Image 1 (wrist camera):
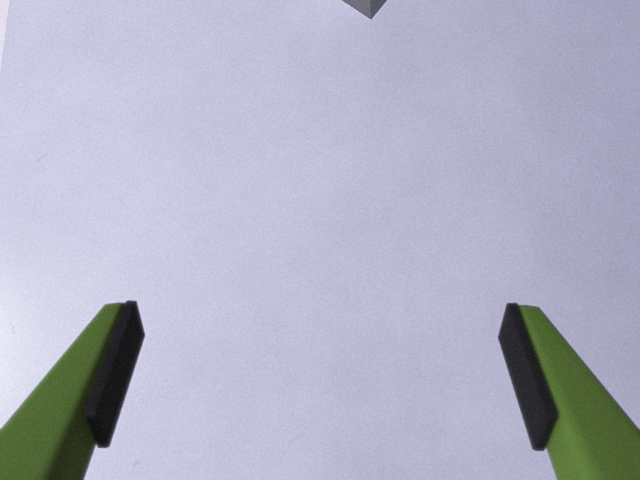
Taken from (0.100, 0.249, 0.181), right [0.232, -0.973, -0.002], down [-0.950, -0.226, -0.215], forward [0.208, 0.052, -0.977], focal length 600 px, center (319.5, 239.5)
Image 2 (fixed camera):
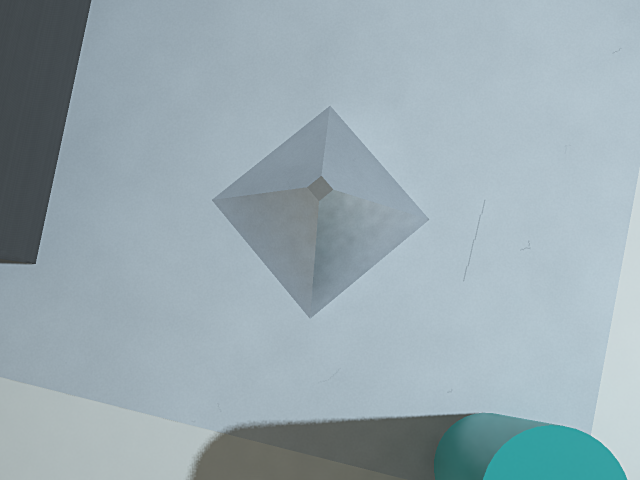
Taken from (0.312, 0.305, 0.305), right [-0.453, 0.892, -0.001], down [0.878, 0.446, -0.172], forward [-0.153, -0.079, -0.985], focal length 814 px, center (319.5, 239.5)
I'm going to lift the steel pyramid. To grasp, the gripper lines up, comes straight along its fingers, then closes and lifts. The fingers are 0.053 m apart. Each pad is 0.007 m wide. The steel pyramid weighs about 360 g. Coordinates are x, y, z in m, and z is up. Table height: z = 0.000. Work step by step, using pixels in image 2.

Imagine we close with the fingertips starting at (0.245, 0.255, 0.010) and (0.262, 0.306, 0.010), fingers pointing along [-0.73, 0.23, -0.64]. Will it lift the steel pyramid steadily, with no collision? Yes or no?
Open fingertips: (284, 159) and (386, 257)
Their height above the table: 0.010 m
Way in: a finger hits the steel pyramid at (272, 169).
Answer: No
